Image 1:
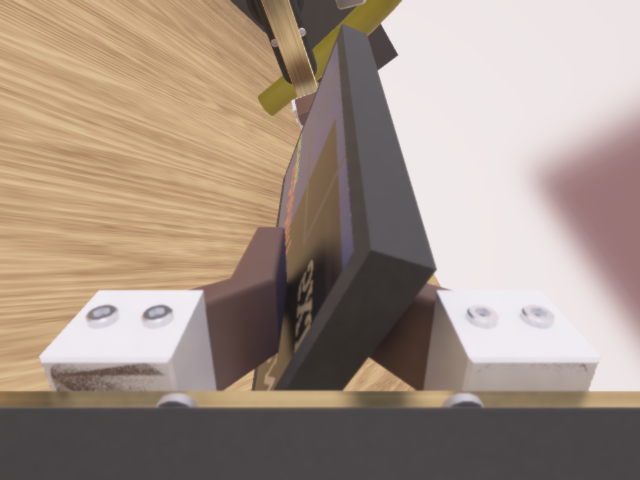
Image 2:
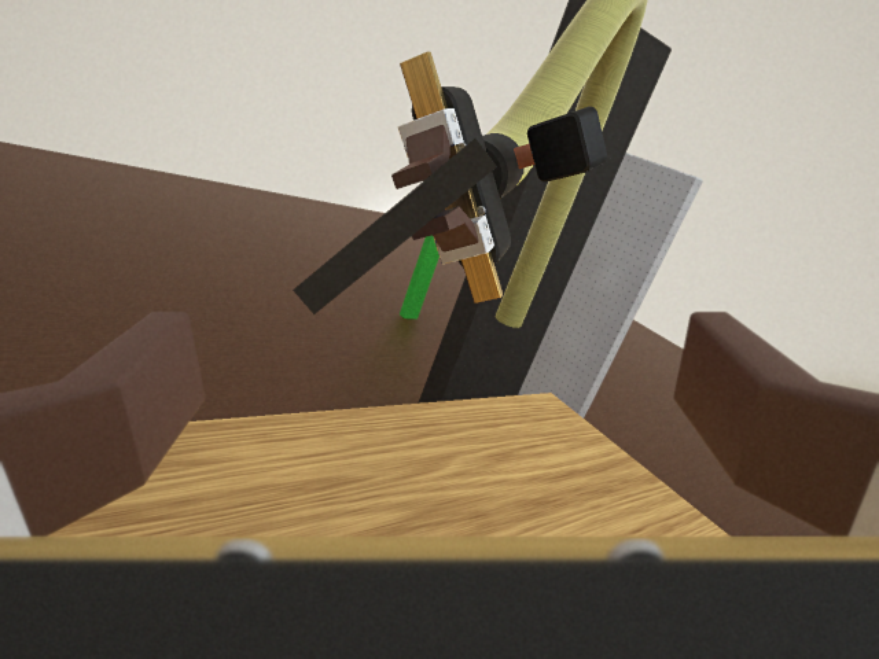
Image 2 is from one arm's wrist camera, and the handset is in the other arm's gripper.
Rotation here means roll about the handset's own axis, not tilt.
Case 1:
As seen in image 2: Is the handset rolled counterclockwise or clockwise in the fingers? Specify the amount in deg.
counterclockwise, 21 degrees

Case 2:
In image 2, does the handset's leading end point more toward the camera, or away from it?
toward
